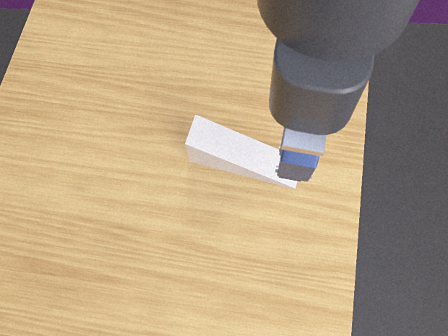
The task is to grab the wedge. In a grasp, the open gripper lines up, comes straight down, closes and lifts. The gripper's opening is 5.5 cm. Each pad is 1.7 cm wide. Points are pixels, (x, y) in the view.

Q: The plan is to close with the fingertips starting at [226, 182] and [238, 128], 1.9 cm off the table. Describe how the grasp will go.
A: It's held firmly, and lifts cleanly.
